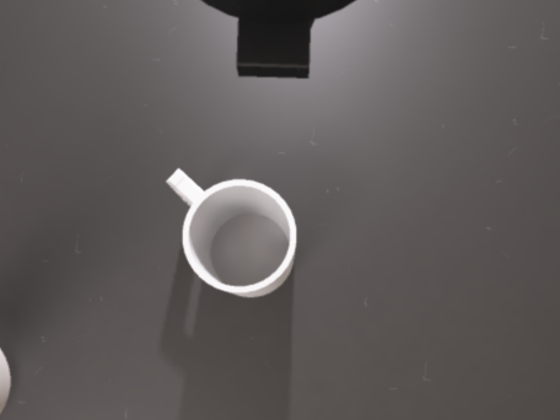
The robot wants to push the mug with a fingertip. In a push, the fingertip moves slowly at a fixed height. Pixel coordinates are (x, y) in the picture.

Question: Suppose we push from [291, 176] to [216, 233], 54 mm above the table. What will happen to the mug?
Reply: It slides, and turns counterclockwise by about 35° (seen from above).
